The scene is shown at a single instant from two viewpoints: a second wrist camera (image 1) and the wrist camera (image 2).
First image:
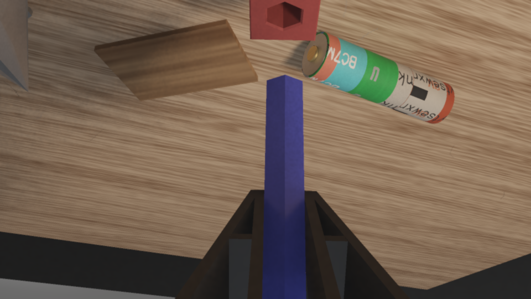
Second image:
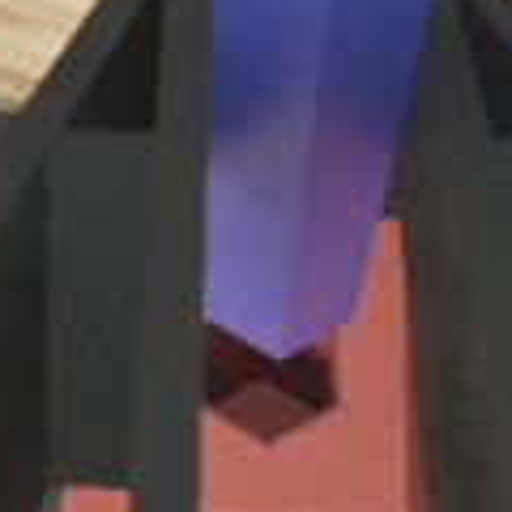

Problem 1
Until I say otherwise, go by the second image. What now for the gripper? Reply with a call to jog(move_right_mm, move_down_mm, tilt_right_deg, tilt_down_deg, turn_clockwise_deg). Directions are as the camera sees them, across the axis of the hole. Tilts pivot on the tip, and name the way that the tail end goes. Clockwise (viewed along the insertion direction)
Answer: jog(0.1, 0.1, 0, 0, 0)
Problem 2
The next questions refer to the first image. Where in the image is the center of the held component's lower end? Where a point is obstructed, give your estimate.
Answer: (284, 86)
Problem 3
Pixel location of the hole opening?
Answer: (284, 16)
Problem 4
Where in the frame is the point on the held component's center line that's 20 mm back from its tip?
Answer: (284, 158)
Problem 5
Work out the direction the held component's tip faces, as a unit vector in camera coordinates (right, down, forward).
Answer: [0.02, -0.89, 0.46]
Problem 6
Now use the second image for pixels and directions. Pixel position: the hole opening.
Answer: (271, 360)
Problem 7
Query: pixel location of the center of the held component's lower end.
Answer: (280, 274)
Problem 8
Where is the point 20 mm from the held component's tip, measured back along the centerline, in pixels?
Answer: (292, 174)
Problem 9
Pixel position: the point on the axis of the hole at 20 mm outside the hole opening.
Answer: (280, 284)
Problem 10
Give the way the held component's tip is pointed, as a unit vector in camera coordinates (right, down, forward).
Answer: [-0.01, 0.44, 0.90]
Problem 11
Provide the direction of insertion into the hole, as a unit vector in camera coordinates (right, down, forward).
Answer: [-0.01, 0.44, 0.90]
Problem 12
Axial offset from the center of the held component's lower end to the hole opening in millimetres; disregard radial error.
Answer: 22 mm
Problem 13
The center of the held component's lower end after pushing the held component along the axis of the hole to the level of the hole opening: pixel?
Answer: (270, 360)
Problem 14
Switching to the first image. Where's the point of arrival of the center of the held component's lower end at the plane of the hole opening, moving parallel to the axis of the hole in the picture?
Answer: (284, 17)
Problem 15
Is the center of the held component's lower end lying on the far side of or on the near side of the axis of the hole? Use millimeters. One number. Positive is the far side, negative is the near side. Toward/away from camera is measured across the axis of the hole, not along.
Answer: 0
